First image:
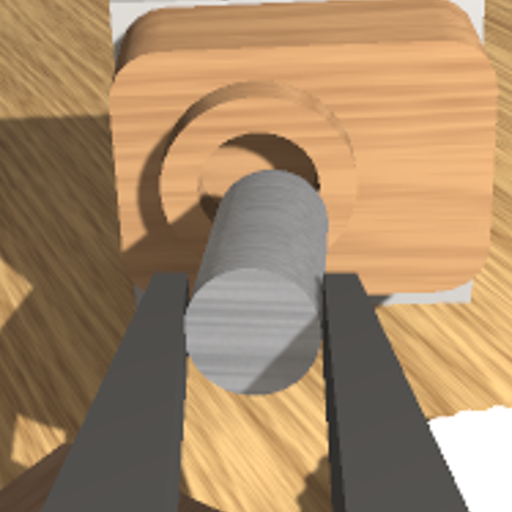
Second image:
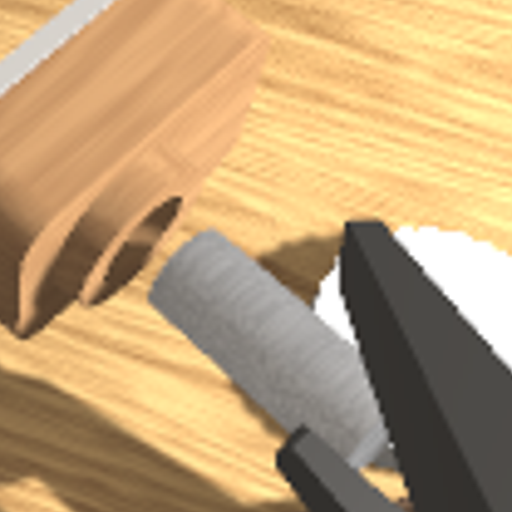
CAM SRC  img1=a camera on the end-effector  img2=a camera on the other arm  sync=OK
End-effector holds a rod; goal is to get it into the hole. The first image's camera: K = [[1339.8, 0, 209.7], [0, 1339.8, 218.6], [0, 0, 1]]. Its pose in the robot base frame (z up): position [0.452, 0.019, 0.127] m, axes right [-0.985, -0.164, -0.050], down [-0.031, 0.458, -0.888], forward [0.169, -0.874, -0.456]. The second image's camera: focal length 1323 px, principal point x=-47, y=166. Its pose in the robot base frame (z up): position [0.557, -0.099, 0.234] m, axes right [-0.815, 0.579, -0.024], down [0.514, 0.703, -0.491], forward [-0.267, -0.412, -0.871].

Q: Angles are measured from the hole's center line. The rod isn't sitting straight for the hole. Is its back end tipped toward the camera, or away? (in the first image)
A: Toward
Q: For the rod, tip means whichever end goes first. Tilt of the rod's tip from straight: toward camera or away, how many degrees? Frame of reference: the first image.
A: Away, 9°
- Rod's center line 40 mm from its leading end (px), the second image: x=377, y=437
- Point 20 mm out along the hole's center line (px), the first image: x=260, y=251
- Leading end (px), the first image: x=272, y=223
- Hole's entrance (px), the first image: x=258, y=188
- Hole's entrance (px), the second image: x=143, y=240
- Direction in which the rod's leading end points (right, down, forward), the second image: [-0.62, -0.59, 0.52]
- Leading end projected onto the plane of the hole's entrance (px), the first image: x=271, y=199
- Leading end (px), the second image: x=185, y=268
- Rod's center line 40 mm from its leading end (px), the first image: x=252, y=332
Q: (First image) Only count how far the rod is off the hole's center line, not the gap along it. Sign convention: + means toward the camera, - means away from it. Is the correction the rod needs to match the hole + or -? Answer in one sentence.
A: The correction is +.
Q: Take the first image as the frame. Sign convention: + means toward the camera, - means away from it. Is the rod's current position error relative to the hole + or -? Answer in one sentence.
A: The error is -.
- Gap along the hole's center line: 7.8 mm
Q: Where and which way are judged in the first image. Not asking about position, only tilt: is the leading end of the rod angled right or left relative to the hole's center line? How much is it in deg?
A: Right, 4 deg
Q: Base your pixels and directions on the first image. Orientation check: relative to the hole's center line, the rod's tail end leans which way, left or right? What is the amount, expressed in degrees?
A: Left, 4 deg
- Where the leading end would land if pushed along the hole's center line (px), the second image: x=149, y=238
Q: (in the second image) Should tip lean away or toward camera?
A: toward
